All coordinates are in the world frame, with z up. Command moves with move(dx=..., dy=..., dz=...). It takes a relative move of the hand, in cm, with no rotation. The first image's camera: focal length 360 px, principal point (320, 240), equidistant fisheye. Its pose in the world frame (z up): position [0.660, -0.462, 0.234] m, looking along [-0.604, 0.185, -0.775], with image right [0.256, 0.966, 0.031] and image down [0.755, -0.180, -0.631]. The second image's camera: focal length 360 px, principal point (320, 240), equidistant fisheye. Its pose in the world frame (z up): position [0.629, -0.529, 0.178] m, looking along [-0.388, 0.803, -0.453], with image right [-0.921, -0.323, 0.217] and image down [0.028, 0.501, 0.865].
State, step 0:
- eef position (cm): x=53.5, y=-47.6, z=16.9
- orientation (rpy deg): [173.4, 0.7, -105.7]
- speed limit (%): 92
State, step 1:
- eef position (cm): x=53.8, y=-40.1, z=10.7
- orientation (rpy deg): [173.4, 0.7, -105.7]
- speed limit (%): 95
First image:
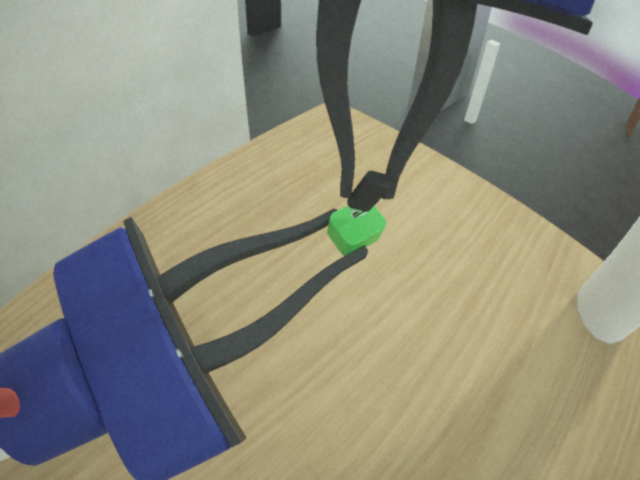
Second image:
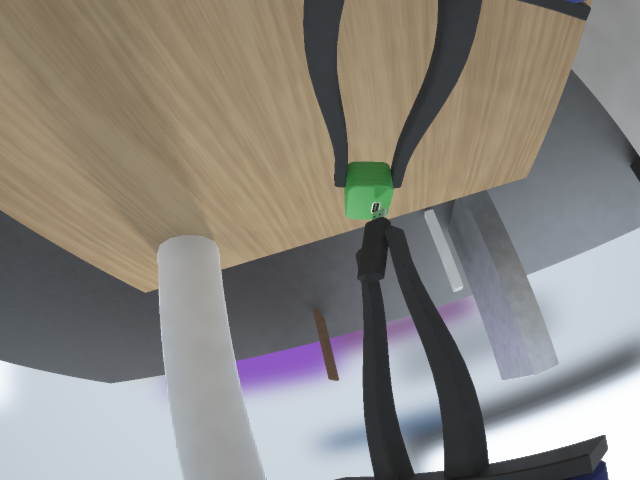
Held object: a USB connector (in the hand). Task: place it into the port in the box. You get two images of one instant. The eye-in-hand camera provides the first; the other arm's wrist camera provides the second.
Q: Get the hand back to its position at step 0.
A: move(dx=-0.3, dy=-7.5, dz=6.2)

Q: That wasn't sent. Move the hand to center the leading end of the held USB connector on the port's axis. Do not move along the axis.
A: move(dx=0.0, dy=0.4, dz=0.0)
